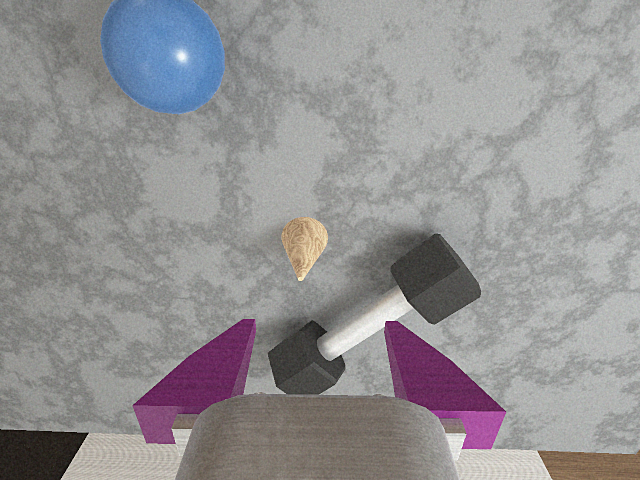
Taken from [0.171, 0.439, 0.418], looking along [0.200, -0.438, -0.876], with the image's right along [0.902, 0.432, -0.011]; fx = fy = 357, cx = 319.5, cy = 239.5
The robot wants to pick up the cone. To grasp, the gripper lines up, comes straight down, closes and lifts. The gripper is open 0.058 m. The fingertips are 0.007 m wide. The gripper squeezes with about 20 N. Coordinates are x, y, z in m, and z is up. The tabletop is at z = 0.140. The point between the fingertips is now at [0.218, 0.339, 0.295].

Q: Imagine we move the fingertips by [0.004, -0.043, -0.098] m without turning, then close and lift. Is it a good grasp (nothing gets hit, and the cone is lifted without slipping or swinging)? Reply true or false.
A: true

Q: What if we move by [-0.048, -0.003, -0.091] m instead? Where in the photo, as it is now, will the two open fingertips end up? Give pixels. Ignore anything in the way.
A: [208, 205] and [297, 206]

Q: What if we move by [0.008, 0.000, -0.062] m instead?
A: [286, 257] and [381, 258]
